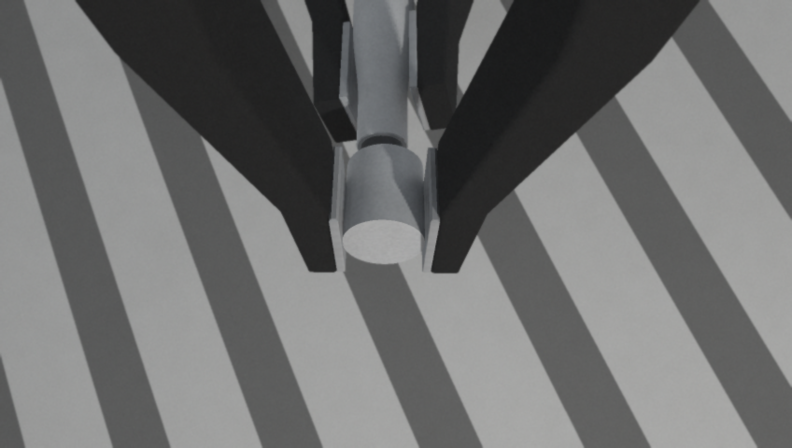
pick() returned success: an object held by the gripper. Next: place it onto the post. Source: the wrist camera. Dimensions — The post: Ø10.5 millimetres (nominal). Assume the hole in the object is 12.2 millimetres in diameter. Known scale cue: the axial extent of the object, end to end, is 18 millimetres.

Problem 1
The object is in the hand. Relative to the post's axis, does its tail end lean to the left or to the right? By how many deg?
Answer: left, 1°
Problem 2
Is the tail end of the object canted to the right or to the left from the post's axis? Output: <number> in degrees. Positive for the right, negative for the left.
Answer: -1
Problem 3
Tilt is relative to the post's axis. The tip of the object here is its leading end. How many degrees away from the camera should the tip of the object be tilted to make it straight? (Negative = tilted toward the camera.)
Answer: -8°
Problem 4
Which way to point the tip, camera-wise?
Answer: Toward the camera.
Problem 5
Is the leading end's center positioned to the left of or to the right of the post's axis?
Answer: right
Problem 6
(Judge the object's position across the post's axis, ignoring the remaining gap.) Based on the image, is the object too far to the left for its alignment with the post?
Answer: No
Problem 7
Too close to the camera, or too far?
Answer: Too far.
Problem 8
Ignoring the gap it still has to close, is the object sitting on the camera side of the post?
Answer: No
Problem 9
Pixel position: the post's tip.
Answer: (382, 147)
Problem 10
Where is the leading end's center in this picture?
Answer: (385, 168)
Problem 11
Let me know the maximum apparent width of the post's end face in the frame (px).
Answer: 51 px
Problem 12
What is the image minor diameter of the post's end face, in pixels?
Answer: 29 px
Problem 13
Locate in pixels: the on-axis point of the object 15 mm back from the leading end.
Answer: (383, 229)
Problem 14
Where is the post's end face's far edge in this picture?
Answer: (382, 161)
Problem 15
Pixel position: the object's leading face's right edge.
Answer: (423, 169)
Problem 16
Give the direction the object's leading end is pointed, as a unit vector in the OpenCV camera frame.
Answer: [0.01, -0.83, 0.56]
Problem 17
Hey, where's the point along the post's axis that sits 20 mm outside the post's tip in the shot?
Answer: (381, 236)
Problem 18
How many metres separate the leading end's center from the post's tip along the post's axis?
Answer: 0.0041 m
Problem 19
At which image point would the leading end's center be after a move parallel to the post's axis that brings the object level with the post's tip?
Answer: (385, 151)
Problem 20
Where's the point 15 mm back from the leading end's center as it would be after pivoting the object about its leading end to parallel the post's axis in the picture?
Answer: (384, 235)
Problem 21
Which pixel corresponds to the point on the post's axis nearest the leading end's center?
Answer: (382, 164)
